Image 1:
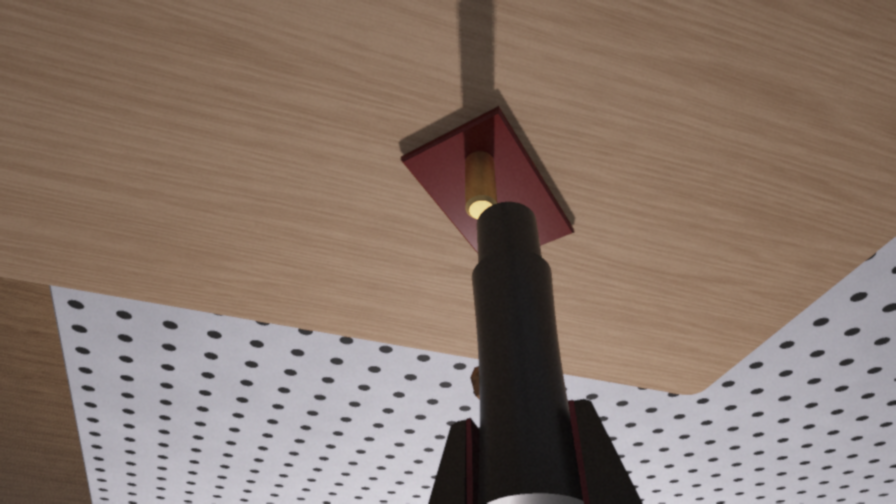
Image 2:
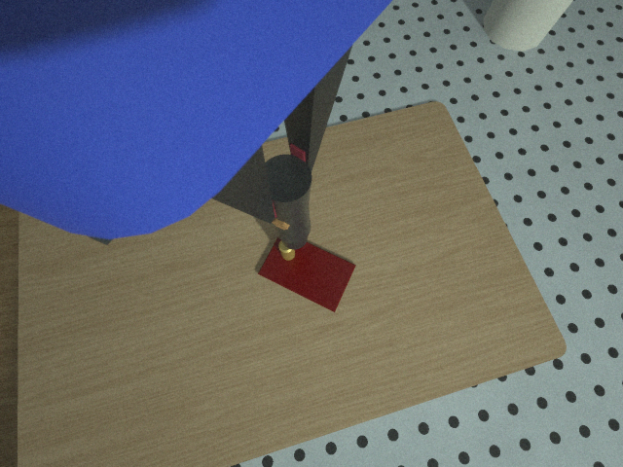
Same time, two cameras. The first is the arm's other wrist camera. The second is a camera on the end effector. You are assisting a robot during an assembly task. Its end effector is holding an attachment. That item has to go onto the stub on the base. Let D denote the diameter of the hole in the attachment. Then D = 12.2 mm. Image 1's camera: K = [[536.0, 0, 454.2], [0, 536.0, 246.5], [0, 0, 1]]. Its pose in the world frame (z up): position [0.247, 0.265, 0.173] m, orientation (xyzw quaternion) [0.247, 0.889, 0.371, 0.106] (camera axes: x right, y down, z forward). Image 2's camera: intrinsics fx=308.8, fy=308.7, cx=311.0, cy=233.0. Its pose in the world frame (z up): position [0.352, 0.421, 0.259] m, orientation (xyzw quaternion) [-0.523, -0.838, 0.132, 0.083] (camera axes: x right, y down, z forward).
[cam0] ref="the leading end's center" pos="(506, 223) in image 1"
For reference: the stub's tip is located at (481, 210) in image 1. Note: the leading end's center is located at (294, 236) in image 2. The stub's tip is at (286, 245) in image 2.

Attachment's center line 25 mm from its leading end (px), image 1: (511, 279)
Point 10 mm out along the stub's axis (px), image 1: (482, 229)
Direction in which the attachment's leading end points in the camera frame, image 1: [0.00, -0.72, 0.70]
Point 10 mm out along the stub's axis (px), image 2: (284, 241)
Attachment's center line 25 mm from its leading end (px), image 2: (292, 225)
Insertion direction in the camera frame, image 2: [0.00, 0.31, 0.95]
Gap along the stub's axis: 7.2 mm
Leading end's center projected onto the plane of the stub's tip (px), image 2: (294, 239)
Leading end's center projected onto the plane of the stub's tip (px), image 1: (505, 209)

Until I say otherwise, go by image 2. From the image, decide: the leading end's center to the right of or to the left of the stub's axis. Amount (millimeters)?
Right, 7.6 mm

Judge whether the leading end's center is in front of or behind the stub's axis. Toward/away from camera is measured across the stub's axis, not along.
Behind

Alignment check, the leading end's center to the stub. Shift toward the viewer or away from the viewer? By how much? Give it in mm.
Toward, 3.0 mm
